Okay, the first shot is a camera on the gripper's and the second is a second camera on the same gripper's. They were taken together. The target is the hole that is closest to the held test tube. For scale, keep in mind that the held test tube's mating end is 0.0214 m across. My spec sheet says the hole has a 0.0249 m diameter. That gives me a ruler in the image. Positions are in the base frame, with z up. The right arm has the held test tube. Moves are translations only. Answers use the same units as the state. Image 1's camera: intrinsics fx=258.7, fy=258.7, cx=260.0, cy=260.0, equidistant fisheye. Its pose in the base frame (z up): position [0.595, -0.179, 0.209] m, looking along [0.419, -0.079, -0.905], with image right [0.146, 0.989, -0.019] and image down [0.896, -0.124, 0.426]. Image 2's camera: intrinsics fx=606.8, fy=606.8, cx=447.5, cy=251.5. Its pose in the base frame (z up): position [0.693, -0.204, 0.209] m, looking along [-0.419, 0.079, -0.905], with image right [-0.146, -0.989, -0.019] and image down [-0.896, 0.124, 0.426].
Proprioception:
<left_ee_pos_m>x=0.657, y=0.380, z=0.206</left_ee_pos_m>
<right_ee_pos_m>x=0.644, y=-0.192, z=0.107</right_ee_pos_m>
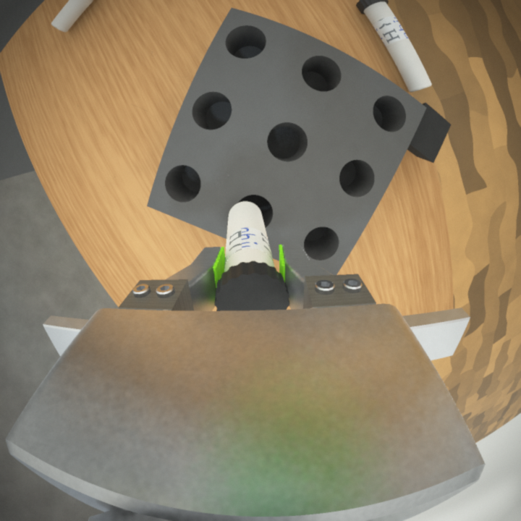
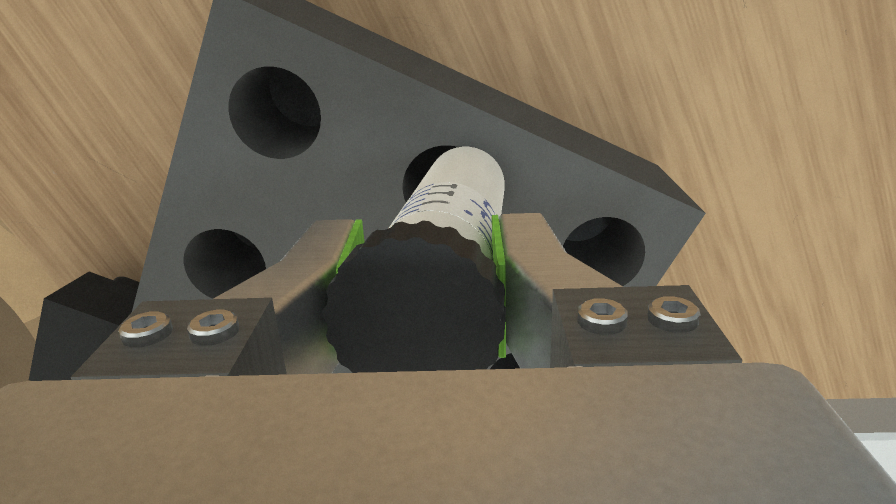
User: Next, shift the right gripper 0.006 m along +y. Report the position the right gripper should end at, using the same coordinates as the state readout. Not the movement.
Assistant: x=0.644, y=-0.186, z=0.107
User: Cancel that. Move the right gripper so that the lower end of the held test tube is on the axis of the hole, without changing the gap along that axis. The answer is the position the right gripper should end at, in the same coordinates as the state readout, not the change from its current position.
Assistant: x=0.643, y=-0.186, z=0.107
